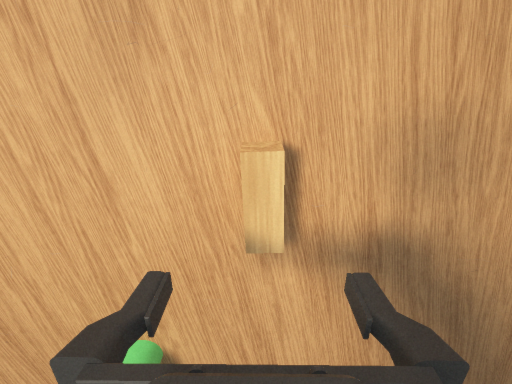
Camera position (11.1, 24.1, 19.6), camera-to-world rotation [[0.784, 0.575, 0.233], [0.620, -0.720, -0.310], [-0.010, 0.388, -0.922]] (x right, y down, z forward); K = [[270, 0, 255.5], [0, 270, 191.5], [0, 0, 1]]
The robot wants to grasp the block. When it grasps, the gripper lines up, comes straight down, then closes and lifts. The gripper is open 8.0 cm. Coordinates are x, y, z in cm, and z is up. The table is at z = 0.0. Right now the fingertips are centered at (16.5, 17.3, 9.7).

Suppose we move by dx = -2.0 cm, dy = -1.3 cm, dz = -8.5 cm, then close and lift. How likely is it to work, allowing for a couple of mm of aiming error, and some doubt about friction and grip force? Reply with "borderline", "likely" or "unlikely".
borderline

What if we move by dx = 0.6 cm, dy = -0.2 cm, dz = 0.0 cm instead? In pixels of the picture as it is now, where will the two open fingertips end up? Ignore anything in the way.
(180, 289) and (350, 290)

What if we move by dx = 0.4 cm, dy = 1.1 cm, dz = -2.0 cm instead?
(200, 244) and (354, 245)

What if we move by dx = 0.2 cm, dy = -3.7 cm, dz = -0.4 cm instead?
(140, 319) and (293, 320)

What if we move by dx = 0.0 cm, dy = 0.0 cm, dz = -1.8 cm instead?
(182, 257) and (335, 258)

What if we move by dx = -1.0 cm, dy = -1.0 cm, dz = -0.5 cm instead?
(146, 275) and (312, 276)

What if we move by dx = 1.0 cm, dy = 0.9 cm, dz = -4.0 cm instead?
(214, 232) and (348, 233)

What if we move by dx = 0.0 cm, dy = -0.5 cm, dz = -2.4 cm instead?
(180, 255) and (326, 256)
